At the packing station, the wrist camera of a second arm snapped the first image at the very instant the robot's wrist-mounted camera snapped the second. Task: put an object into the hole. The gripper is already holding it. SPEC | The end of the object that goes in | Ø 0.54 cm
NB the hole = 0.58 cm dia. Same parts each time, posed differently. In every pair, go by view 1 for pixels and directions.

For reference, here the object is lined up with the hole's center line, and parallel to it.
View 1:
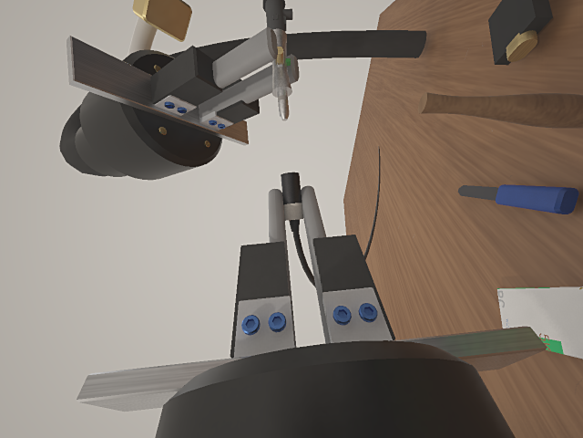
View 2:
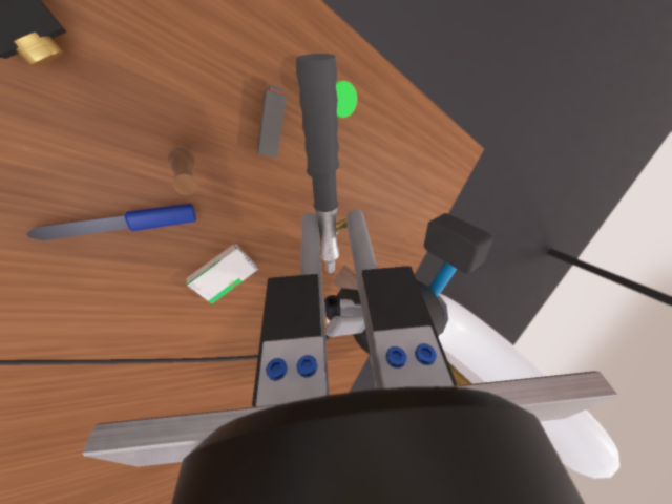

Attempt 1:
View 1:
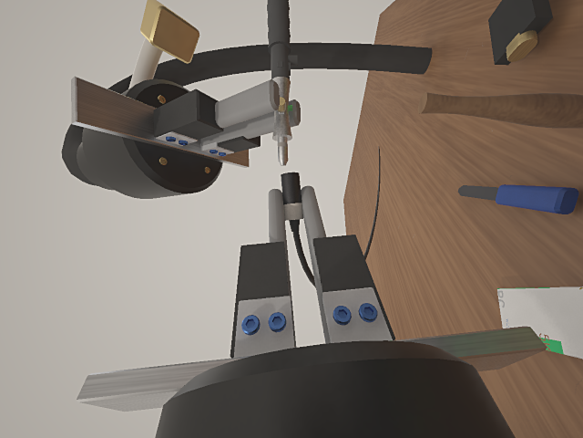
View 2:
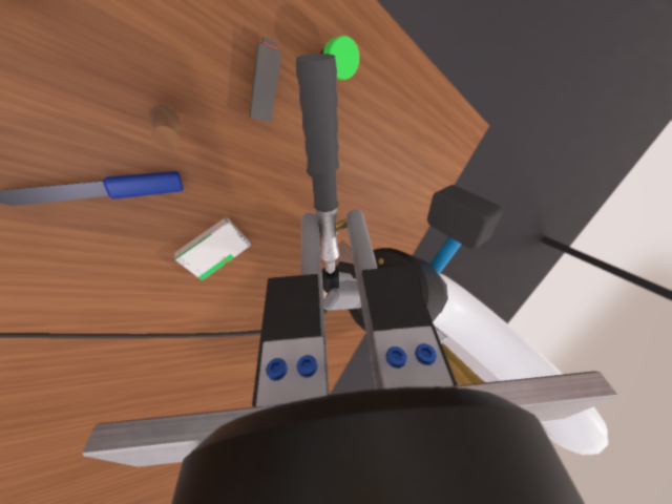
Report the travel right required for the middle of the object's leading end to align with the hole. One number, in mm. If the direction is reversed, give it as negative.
+3.1
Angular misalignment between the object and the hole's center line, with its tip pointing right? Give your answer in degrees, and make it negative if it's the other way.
-3
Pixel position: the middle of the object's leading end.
(283, 165)

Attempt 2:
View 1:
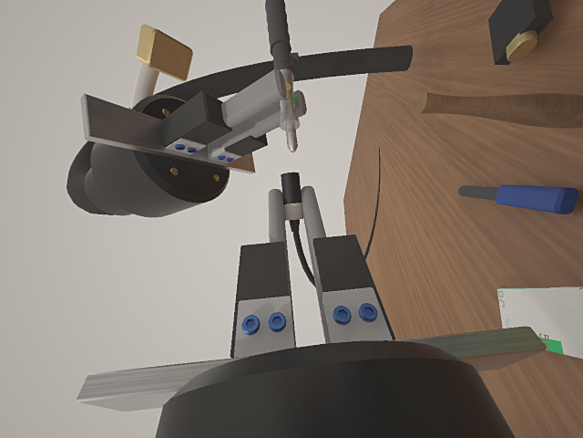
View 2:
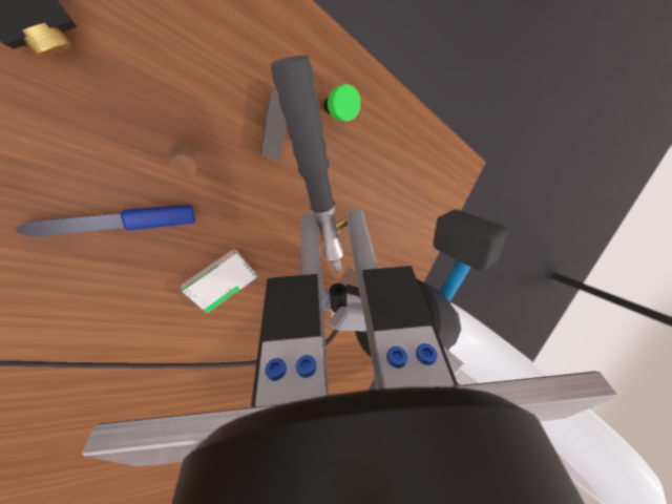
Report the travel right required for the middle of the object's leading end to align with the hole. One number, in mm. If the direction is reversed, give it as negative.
-2.9
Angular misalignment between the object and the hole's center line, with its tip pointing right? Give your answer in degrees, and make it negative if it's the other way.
+1
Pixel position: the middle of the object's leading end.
(293, 151)

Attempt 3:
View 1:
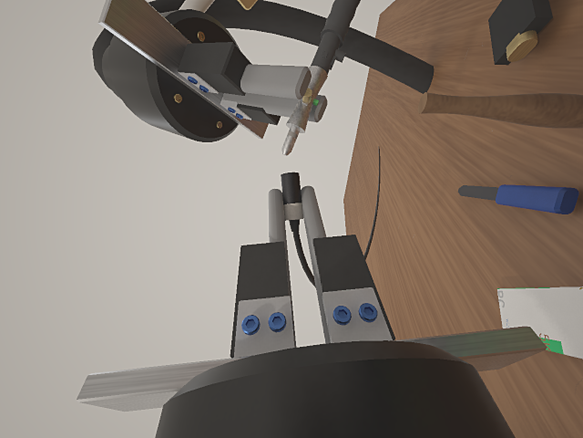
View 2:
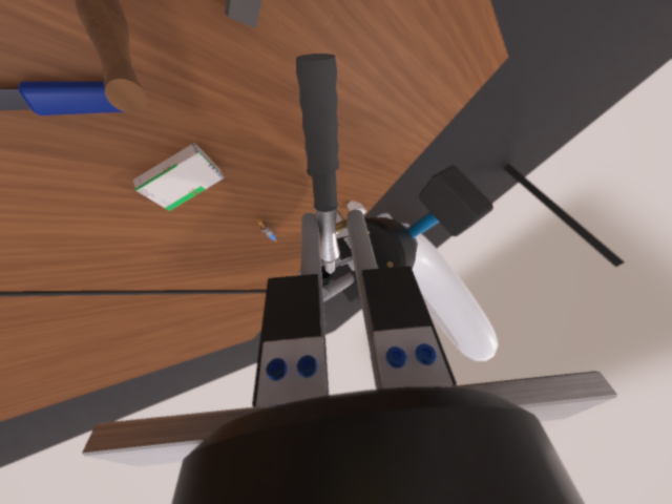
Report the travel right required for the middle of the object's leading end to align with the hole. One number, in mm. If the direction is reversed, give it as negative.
+1.8
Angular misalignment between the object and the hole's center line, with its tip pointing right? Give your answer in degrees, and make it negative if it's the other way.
-28
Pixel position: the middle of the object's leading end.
(284, 154)

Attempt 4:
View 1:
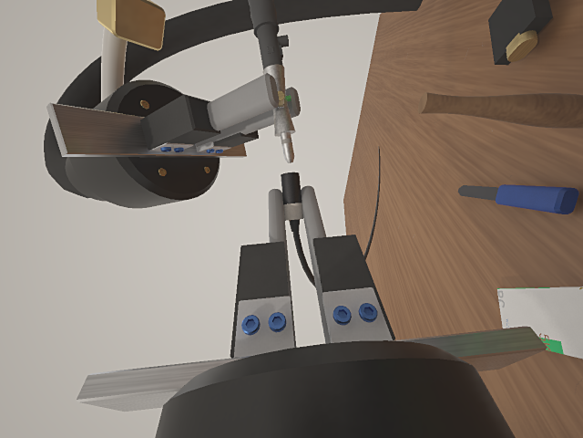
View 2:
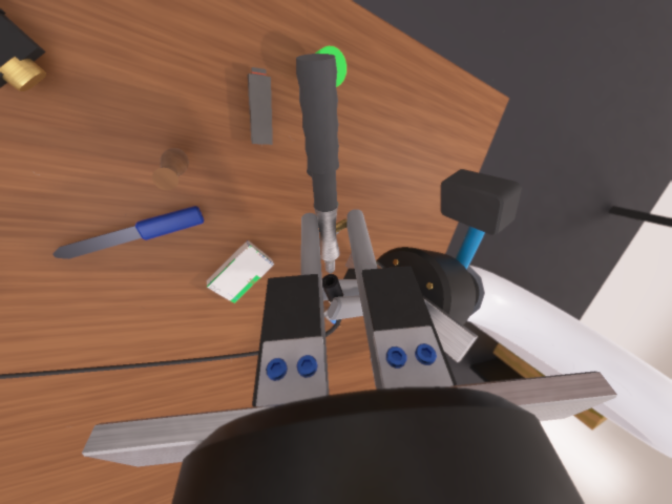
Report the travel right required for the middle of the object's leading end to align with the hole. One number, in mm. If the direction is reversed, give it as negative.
-0.9
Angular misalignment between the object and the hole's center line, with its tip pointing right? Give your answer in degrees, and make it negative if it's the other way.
+5
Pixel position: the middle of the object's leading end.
(290, 163)

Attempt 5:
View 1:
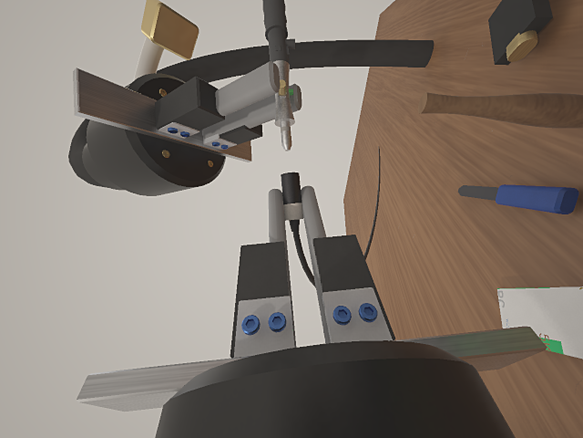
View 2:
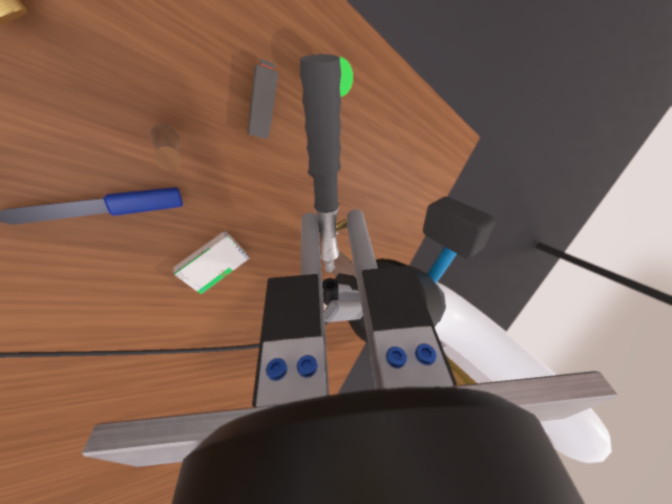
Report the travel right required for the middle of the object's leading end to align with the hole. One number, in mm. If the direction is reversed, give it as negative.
+0.1
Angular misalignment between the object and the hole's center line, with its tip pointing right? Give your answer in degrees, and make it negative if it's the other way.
0
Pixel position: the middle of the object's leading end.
(287, 150)
